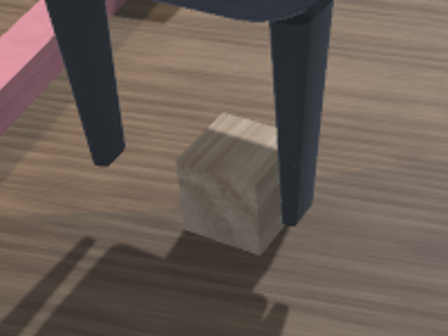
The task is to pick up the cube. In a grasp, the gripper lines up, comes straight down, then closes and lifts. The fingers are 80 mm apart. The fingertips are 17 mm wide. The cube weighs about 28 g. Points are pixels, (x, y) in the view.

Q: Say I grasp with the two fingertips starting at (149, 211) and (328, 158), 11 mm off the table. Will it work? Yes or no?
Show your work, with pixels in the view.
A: Way in: clear.
The fingers overlap it by 25 mm from their tips.
Width at the pads: 47 mm
Once gripped, the pads press on it about 15° from head-on.
Weight: about 28 g
Center of mass: (241, 182), 7 mm horizontally from the middle of where it's gripped
The pads can hold that.
Answer: Yes
